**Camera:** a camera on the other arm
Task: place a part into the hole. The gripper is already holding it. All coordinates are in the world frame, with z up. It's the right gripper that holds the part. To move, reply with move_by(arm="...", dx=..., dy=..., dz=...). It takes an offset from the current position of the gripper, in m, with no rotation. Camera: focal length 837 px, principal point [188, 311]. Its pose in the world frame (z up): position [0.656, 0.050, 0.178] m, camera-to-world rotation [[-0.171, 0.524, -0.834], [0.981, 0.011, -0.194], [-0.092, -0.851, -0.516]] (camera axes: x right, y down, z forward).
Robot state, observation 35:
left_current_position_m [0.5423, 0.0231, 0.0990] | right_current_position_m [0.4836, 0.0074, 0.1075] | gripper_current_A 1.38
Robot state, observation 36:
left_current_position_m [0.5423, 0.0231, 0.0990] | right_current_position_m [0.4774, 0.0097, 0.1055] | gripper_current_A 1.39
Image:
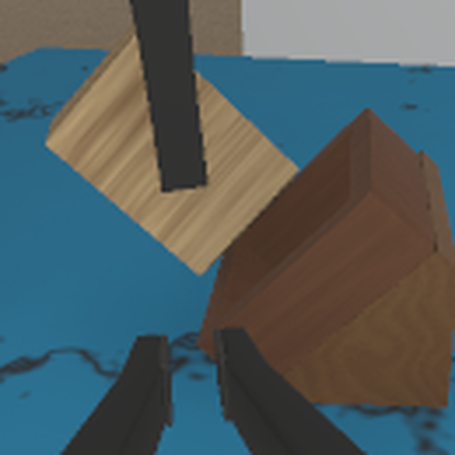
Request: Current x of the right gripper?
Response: 0.4774
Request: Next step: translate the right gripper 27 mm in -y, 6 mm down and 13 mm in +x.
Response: move_by(arm="right", dx=0.0130, dy=-0.0270, dz=-0.0060)
